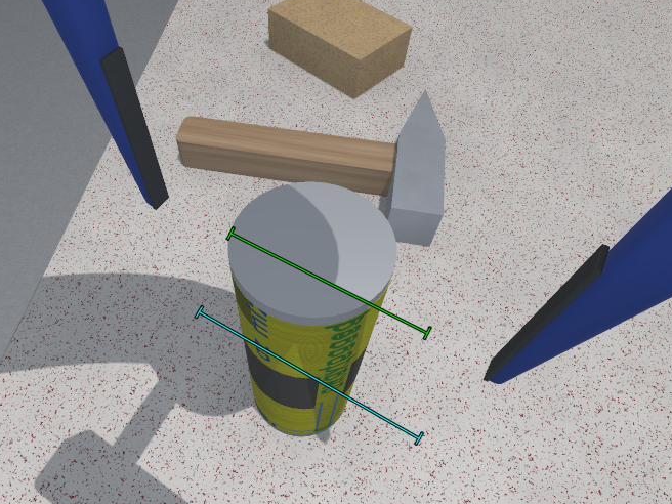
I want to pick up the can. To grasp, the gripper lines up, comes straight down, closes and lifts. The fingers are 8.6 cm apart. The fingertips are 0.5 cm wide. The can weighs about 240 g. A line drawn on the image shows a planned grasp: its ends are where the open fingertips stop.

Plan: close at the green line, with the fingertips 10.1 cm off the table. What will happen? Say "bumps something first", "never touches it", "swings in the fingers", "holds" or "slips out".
holds
